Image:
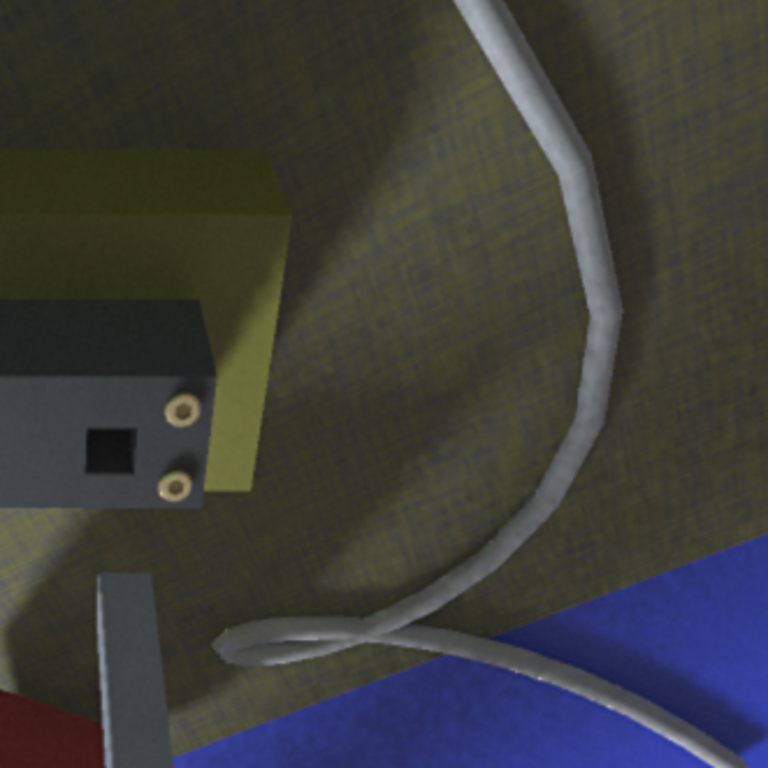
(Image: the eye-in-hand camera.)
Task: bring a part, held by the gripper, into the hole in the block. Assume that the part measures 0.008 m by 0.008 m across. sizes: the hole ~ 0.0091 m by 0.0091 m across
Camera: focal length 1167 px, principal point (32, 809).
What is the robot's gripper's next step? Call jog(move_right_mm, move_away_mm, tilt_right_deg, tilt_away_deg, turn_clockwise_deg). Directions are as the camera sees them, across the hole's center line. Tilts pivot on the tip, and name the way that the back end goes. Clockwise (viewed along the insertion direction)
jog(0.0, -0.4, 0, 0, 0)
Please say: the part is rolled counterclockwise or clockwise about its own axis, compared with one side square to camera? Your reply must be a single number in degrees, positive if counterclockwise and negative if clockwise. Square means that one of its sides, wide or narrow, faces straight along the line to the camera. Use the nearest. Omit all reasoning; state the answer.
-7
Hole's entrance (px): (110, 451)
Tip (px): (123, 594)
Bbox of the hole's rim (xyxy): [84, 428, 137, 474]
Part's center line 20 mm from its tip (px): (130, 678)
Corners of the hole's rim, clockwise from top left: (86, 428), (137, 428), (134, 474), (84, 474)
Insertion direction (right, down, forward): [0.00, -0.72, 0.69]
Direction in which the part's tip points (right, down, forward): [0.00, -0.73, 0.69]
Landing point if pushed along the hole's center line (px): (110, 454)
